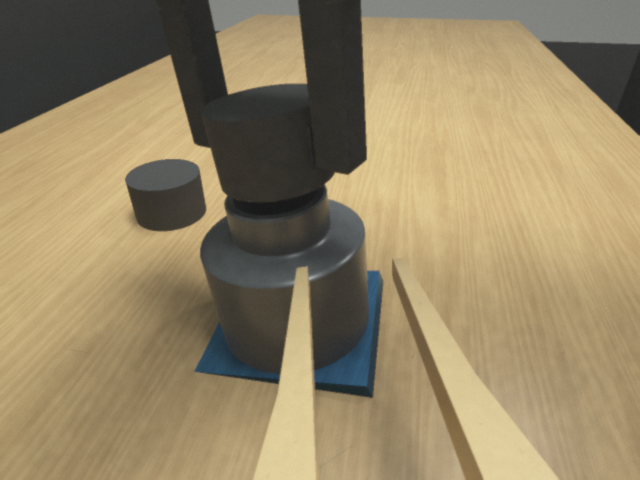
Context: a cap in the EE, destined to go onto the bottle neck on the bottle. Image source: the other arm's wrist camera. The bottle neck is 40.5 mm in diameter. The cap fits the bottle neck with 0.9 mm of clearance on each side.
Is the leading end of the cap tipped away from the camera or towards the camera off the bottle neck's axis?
towards

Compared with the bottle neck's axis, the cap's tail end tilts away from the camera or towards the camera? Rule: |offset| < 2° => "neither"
neither

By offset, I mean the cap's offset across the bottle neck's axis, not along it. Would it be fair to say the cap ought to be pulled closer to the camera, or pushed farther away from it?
pulled

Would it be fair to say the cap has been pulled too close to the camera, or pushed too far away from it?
pushed

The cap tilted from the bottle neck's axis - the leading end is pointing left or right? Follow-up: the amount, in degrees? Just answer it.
right, 1°

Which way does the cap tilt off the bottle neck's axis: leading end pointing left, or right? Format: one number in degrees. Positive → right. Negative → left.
1
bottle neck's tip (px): (275, 193)
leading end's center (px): (278, 175)
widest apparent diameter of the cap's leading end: 117 px
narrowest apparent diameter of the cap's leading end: 46 px
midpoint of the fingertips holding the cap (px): (273, 153)
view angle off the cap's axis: 67°
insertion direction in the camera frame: [0.10, 0.83, 0.55]
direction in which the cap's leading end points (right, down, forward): [0.13, 0.84, 0.53]
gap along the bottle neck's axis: 6.4 mm
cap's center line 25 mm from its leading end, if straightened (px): (268, 111)
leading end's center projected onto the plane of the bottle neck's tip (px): (281, 189)
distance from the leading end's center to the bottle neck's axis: 3.2 mm
